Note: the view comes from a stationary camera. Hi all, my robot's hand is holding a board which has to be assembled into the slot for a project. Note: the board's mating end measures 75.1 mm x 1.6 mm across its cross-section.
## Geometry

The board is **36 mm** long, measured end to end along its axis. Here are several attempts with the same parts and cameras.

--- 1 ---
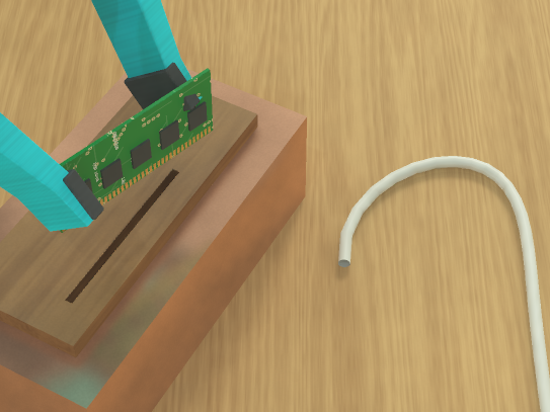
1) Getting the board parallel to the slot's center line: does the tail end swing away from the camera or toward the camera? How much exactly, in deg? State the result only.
away, 3°
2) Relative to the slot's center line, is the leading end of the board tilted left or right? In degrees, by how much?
0°
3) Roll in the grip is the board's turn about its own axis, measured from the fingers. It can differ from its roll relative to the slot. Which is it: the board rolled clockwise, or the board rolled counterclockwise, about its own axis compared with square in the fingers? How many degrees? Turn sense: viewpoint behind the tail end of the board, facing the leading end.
clockwise, 18°
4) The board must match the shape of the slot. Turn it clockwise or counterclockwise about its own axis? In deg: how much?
counterclockwise, 18°
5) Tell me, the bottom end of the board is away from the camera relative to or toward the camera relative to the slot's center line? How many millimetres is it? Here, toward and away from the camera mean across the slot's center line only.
away, 4.4 mm
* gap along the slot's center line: 26.3 mm

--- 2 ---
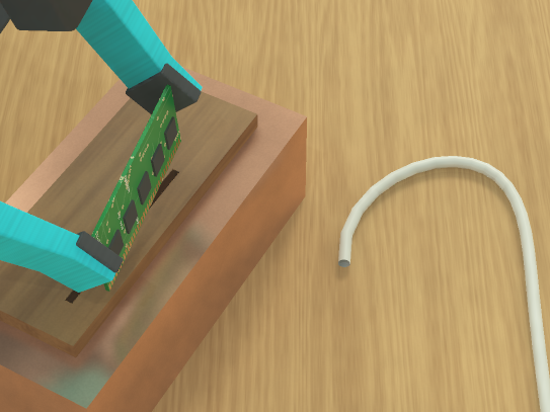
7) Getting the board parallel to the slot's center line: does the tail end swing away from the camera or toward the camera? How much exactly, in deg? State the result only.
away, 4°
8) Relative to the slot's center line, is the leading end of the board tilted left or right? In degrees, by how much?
right, 4°
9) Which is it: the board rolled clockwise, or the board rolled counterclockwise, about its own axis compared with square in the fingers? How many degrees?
0°
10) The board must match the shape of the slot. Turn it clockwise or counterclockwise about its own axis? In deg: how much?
clockwise, 11°
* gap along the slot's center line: 12.0 mm

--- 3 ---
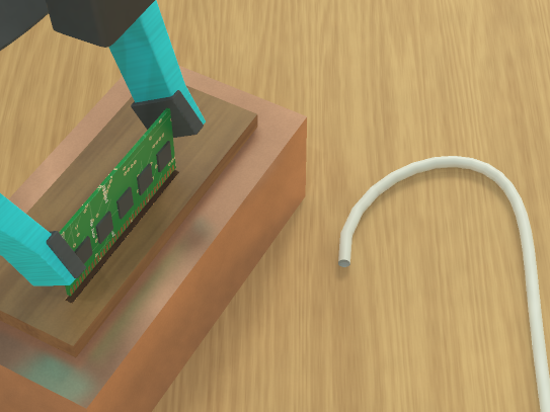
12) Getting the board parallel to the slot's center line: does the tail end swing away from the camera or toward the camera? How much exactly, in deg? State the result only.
0°
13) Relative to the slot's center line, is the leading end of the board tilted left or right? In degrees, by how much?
0°
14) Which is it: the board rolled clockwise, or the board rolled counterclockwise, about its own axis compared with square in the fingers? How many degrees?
0°
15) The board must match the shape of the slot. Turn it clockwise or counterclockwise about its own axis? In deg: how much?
0°
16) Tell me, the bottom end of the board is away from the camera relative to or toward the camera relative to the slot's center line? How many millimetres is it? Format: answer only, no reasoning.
0.0 mm
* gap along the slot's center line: 2.7 mm

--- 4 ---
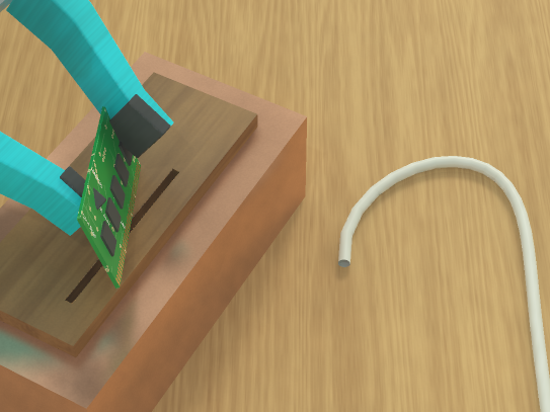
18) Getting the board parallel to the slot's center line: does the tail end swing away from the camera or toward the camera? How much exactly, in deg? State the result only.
toward, 15°
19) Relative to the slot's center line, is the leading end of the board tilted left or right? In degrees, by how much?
right, 16°
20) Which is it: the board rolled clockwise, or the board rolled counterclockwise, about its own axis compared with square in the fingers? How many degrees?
counterclockwise, 30°
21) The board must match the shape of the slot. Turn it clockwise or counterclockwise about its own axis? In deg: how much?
clockwise, 30°
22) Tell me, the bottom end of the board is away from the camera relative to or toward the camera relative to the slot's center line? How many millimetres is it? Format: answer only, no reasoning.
toward, 2.0 mm
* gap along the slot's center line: 7.7 mm

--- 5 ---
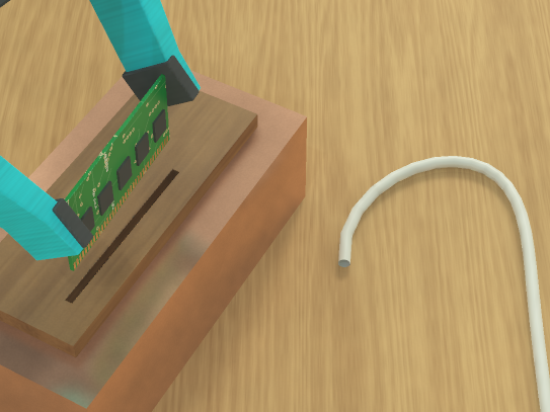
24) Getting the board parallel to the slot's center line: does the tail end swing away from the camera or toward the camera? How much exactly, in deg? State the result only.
toward, 1°
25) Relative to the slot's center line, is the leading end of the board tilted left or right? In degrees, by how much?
left, 1°
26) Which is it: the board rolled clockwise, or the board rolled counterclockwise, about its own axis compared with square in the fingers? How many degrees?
0°
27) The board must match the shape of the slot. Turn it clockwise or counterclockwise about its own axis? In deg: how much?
clockwise, 5°
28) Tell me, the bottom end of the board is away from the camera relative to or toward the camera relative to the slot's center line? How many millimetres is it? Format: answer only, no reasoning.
toward, 2.8 mm
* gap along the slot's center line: 22.6 mm

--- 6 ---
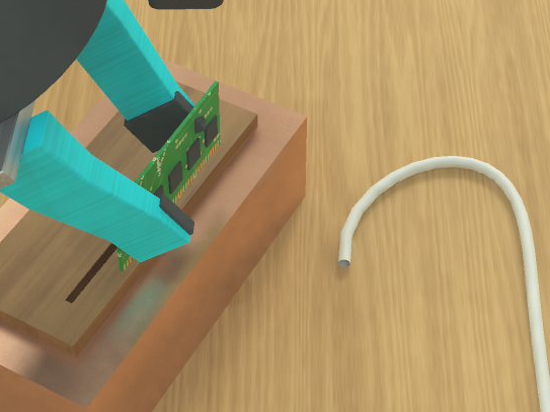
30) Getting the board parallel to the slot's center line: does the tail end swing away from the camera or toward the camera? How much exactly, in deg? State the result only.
toward, 1°
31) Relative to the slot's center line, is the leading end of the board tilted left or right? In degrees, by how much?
left, 1°
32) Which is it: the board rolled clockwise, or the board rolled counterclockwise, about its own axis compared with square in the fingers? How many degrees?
clockwise, 25°
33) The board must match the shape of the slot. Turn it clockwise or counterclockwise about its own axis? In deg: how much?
clockwise, 2°
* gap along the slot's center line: 14.8 mm

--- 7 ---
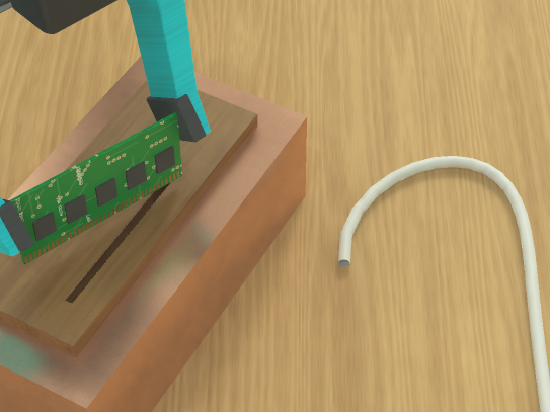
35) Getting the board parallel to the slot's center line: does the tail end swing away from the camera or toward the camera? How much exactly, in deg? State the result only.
toward, 2°
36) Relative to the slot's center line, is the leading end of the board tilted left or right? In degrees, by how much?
left, 1°
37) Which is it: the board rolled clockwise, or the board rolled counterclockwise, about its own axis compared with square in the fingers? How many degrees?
clockwise, 3°
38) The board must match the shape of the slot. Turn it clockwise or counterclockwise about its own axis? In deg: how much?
counterclockwise, 22°
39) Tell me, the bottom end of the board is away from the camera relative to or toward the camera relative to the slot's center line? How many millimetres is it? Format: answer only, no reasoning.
away, 5.3 mm
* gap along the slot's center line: 5.0 mm

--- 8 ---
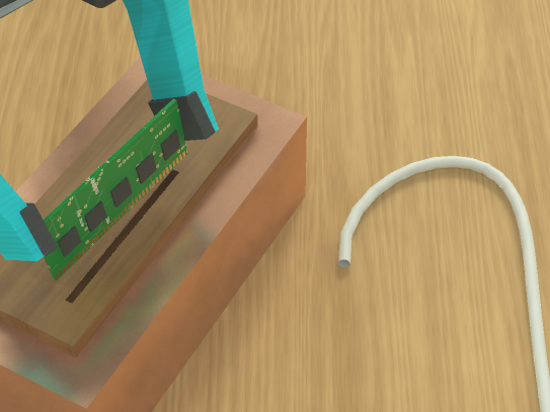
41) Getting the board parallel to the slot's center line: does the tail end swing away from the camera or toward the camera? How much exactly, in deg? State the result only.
away, 6°
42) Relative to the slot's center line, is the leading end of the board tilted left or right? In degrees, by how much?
right, 5°
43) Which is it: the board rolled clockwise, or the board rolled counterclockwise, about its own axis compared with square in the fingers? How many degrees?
0°
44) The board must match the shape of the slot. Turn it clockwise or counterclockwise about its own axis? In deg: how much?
counterclockwise, 11°
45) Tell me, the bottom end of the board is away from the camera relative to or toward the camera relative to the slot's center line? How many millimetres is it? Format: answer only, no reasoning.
away, 0.1 mm
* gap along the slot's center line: 11.4 mm
